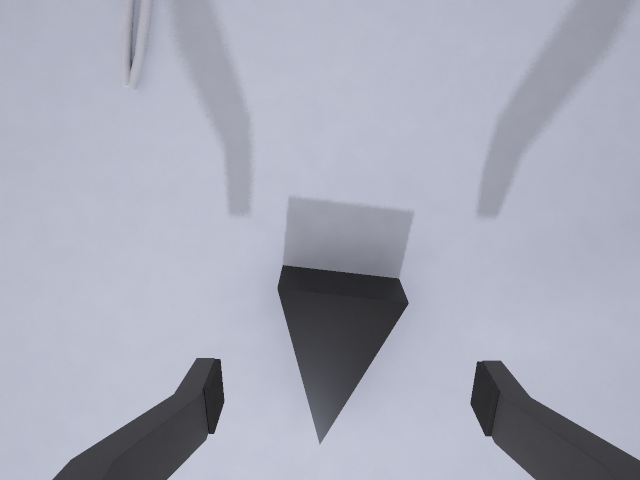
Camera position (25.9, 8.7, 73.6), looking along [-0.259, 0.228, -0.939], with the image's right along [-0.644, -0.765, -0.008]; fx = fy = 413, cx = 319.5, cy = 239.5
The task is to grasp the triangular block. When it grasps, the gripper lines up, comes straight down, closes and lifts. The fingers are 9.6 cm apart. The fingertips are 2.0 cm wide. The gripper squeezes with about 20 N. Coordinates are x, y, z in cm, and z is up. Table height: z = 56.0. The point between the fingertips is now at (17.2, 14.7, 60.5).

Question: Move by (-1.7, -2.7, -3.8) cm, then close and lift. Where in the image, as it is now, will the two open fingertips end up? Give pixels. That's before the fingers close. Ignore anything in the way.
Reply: (307, 318) and (514, 320)

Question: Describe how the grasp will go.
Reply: A finger hits the triangular block on the way in.
